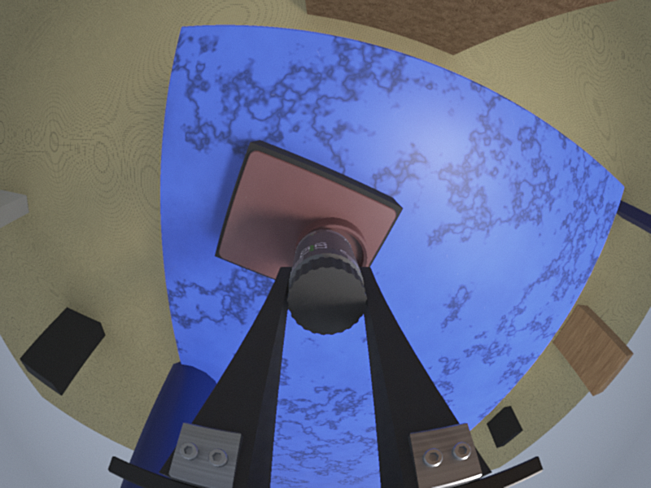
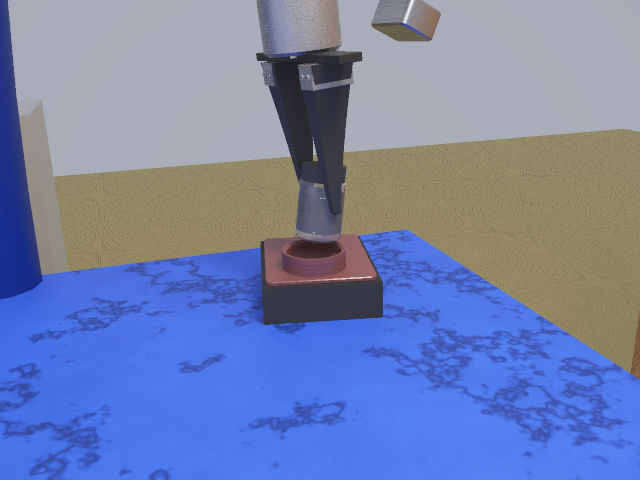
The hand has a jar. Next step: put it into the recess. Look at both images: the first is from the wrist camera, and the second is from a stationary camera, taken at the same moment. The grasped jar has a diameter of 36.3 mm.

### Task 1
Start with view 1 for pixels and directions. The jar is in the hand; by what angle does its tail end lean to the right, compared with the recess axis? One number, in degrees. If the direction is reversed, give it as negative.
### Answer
1
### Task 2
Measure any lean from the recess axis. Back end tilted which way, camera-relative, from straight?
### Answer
Toward the camera.
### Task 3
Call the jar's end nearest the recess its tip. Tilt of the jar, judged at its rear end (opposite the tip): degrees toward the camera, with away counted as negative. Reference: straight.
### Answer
7°
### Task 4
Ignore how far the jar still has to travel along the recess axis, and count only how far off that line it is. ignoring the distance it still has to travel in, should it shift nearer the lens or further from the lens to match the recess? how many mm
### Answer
further from the lens, 6.8 mm
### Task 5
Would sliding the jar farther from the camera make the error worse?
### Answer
No
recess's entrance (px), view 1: [331, 260]
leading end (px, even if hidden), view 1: [324, 256]
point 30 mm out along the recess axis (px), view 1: [333, 285]
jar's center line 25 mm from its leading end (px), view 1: [325, 272]
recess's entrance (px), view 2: [313, 248]
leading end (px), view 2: [317, 237]
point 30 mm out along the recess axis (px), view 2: [312, 211]
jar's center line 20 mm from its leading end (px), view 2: [319, 213]
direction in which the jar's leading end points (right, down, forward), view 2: [-0.09, 0.96, 0.27]
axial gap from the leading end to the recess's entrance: 6.5 mm
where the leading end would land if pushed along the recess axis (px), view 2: [317, 245]
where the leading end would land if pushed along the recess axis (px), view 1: [324, 252]
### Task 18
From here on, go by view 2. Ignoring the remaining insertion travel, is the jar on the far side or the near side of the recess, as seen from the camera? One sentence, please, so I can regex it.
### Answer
It is on the far side.
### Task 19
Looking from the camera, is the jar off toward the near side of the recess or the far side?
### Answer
Far side
